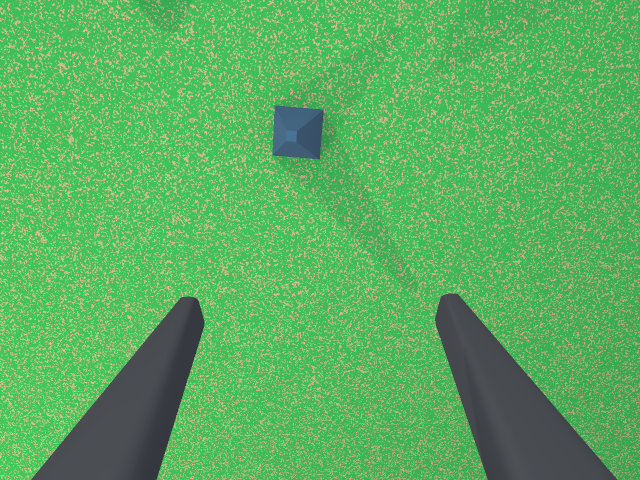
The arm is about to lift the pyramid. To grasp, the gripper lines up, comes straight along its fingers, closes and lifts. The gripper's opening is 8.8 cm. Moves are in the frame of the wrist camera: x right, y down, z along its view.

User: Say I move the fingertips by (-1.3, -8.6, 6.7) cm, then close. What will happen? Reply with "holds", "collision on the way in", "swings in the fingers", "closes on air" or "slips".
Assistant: holds

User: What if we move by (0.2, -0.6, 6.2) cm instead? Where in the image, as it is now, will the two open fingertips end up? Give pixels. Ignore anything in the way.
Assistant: (240, 278) and (405, 276)

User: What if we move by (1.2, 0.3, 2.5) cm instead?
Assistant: (247, 307) and (447, 305)

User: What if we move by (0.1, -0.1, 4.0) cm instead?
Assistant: (229, 293) and (413, 291)

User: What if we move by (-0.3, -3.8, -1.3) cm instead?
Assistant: (179, 204) and (440, 202)
